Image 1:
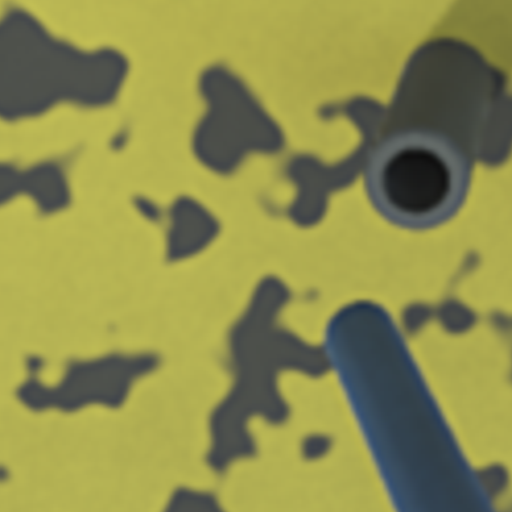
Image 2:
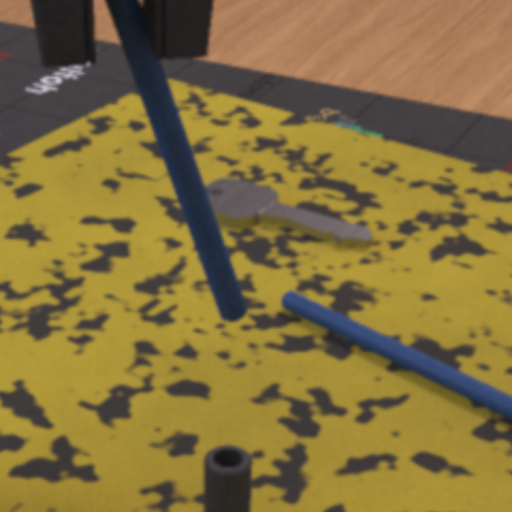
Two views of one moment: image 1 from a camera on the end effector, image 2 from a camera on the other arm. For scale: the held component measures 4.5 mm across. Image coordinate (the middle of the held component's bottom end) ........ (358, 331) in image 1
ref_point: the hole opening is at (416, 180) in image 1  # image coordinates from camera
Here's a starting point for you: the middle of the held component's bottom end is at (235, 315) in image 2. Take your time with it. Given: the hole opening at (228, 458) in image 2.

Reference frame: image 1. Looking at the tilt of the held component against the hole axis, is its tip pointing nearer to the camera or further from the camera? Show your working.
Tip at (358, 331)
20 mm back along its center line: (425, 472)
If it were straight, that would be at (307, 485)
The difference has a component of 38.4 px nearer to the camera
At about 17.81 px/mm, that's 38.4 / 17.81 = 2.2 mm
Its rear end leans asin(2.2 / 20) = 6° that way, so its tip points further from the camera
Answer: further
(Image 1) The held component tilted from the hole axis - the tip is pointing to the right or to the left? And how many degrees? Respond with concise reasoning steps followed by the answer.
Tip at (358, 331)
20 mm back along its center line: (425, 472)
If it were straight, that would be at (307, 485)
The difference has a component of 108.6 px to the right
At about 19.01 px/mm, that's 108.6 / 19.01 = 5.7 mm
Its rear end leans asin(5.7 / 20) = 17° that way, so its tip points to the left
Answer: left, 17 degrees
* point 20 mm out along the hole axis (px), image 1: (384, 282)
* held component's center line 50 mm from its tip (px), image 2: (134, 33)
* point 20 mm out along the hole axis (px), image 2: (230, 357)
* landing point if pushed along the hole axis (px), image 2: (232, 457)
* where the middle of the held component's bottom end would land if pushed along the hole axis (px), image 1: (406, 181)
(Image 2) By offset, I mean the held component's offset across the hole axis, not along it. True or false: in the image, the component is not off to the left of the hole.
True
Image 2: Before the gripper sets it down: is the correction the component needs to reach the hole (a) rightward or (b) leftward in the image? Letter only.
b
